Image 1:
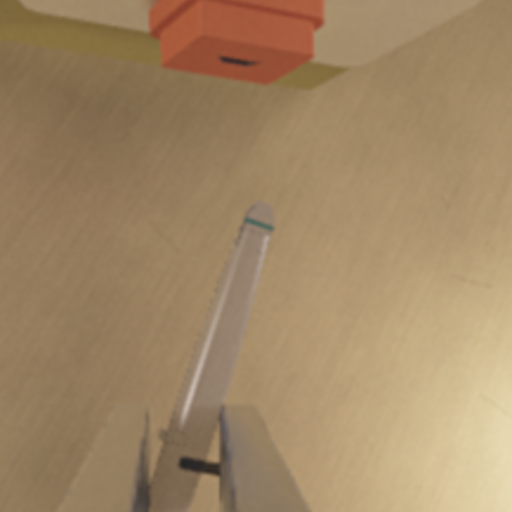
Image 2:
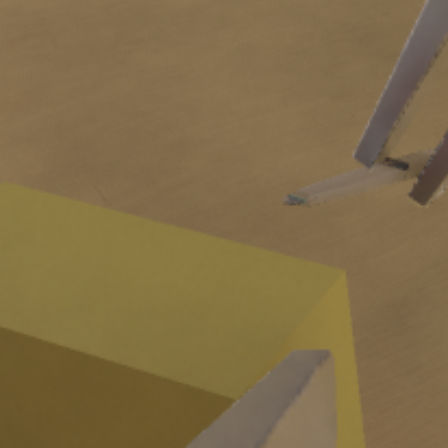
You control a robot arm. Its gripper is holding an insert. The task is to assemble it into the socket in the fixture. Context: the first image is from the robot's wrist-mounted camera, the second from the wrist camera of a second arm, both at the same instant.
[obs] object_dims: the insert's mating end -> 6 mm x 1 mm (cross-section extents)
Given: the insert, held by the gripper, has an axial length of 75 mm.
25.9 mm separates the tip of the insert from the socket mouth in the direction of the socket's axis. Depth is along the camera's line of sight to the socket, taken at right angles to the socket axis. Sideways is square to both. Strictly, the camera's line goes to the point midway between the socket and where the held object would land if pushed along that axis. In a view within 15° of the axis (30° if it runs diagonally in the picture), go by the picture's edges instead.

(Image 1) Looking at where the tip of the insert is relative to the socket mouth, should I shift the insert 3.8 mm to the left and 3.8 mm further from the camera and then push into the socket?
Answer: Not yet. Tilt the insert's back end 19 degrees to the right and 9 degrees nearer to the camera, pivoting on its tip. Turn it 3 degrees anticlockwise, as seen from its back end. Then make that move, and slide it straight in.
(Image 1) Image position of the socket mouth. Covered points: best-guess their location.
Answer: (237, 61)
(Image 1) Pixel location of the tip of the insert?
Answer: (264, 202)
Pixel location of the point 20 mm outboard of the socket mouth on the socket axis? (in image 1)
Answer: (240, 174)
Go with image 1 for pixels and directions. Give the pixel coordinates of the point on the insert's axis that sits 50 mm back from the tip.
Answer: (171, 491)
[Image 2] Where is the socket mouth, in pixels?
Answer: (229, 289)
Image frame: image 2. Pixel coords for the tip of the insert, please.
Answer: (286, 203)
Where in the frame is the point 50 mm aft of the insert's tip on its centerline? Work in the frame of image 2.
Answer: (418, 163)
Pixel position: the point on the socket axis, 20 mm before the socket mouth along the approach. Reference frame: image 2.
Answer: (279, 237)
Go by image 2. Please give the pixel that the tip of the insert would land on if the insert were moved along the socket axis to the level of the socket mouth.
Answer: (221, 268)
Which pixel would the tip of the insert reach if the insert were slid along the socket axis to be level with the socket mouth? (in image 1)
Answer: (259, 52)
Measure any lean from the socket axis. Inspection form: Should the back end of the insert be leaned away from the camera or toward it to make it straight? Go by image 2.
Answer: The back end should be leaned 6° toward the camera.
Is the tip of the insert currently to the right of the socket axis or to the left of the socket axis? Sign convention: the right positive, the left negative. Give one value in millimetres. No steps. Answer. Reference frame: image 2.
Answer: -4.4
